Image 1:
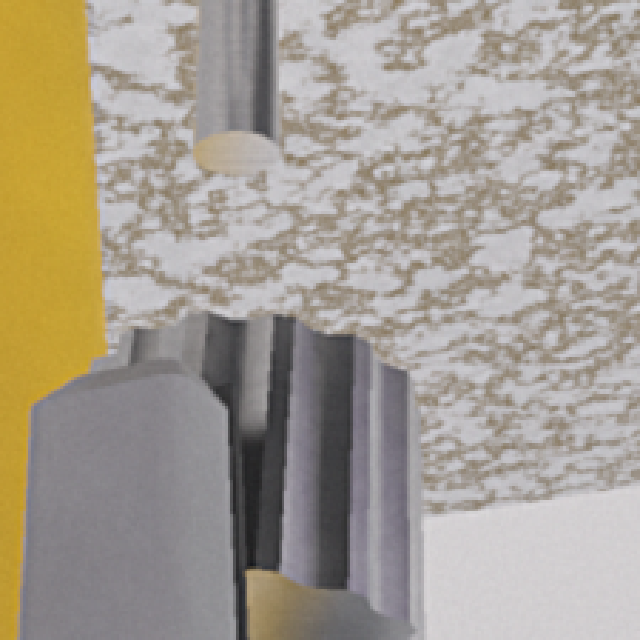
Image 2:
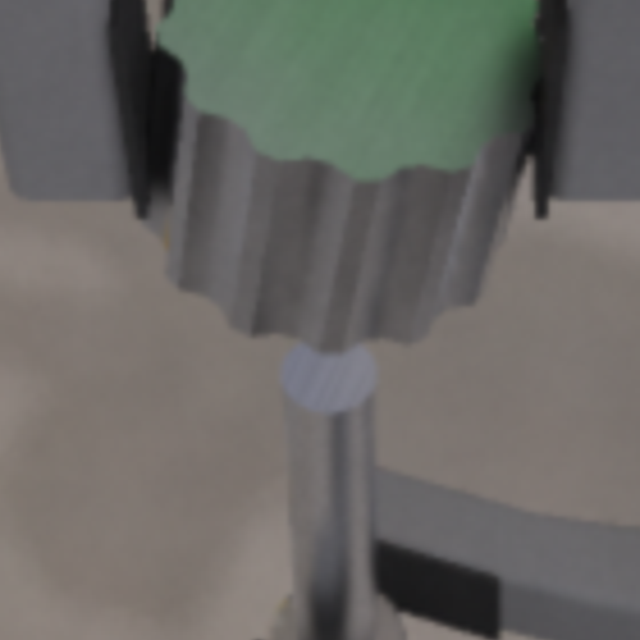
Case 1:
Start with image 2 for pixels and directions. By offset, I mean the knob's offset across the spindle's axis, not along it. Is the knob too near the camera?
Yes
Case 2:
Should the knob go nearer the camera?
No
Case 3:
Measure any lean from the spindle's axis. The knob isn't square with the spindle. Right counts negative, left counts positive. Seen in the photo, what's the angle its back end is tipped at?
-8°
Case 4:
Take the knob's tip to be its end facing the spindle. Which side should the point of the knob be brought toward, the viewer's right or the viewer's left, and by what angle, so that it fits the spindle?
The viewer's right, 8°
